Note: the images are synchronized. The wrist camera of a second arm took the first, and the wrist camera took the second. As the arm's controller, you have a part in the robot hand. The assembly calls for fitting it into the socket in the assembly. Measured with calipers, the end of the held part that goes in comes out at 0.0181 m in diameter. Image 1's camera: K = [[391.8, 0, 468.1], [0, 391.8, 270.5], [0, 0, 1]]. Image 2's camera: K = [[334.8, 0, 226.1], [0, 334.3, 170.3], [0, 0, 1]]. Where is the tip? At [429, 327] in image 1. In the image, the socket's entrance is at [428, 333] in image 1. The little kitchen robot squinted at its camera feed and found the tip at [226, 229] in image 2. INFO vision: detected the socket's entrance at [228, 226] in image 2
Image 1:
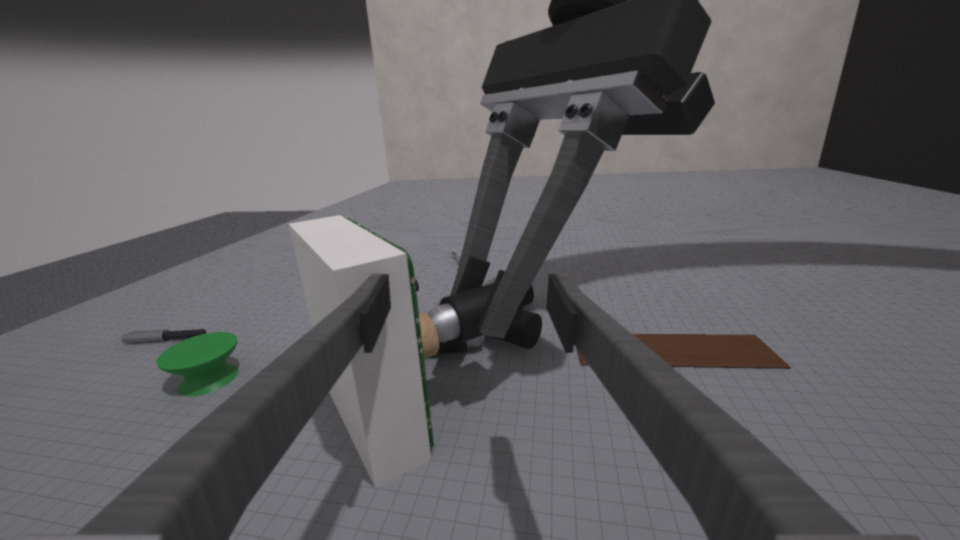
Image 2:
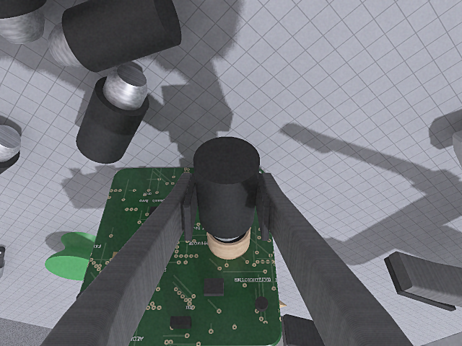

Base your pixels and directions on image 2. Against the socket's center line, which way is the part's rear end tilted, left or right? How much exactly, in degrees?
right, 1°

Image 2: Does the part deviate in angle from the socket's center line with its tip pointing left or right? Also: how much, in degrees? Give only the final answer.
left, 1°

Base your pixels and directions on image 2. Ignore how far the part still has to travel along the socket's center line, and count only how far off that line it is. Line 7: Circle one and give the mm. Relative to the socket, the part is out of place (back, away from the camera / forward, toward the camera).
Forward, toward the camera, 2.4 mm

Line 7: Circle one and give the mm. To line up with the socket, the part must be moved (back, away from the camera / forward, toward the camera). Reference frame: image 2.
Back, away from the camera, 2.4 mm
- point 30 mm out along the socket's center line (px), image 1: [479, 315]
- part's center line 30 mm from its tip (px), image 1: [480, 311]
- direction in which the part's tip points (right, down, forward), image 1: [-0.85, 0.22, -0.47]
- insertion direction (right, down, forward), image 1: [-0.84, 0.24, -0.48]
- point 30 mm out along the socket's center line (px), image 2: [227, 187]
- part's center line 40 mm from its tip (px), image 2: [226, 173]
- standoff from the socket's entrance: 1.1 mm
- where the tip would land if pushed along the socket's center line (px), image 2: [226, 230]
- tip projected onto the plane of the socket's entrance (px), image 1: [427, 328]
